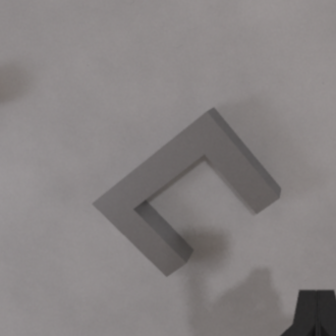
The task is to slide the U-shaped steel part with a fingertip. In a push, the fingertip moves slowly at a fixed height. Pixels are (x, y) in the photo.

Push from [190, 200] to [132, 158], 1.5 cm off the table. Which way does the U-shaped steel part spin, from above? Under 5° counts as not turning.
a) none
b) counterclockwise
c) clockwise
a
